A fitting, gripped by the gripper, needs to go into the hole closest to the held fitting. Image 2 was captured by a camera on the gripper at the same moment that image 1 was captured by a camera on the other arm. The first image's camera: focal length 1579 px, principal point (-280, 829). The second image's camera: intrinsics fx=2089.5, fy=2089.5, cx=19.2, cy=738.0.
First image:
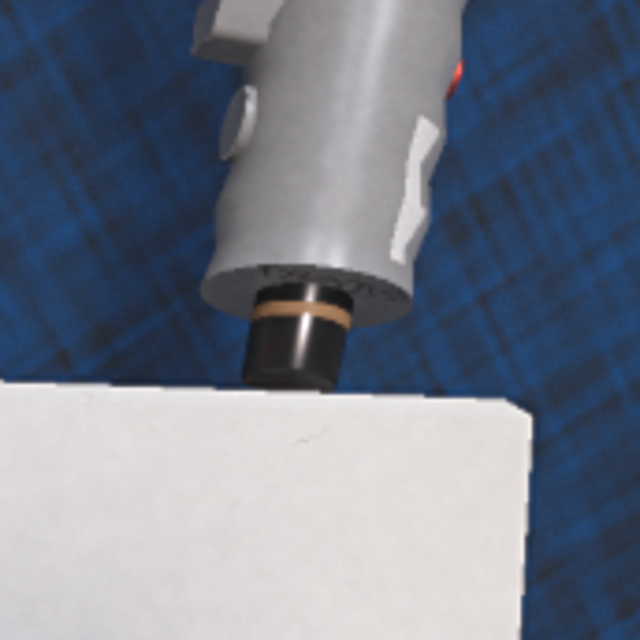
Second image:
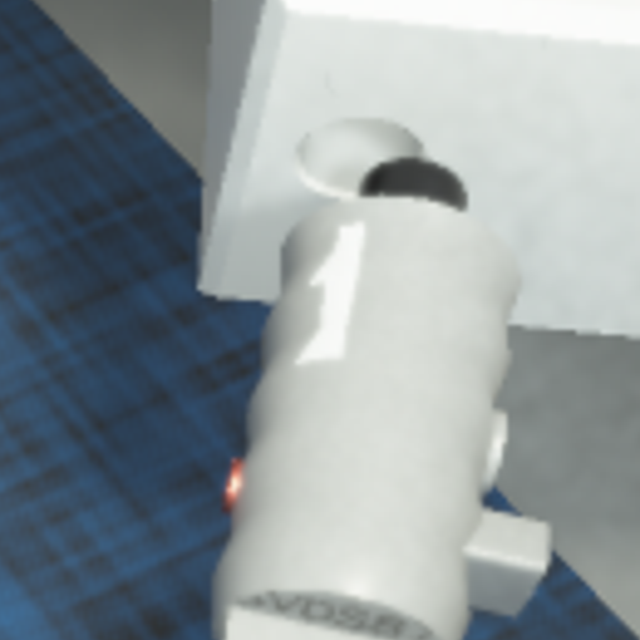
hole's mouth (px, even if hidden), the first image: (321, 431)
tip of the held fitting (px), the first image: (288, 384)
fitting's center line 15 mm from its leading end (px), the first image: (324, 194)
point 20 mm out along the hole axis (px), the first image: (334, 178)
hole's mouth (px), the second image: (359, 159)
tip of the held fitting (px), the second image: (413, 191)
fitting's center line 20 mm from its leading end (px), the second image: (368, 439)
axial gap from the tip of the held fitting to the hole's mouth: 3 mm
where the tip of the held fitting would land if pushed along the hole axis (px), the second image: (413, 151)
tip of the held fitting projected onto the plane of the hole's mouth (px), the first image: (286, 427)

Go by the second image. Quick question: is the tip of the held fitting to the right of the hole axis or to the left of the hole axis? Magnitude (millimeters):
4 mm right

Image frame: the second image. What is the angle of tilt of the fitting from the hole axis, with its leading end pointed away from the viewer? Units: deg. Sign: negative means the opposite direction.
2

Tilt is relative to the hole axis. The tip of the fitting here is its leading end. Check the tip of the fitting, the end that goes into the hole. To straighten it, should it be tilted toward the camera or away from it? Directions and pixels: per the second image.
Toward the camera

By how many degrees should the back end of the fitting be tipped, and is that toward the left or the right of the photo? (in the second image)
8°, toward the right.

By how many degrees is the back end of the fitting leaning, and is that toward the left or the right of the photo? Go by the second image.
8°, toward the left.
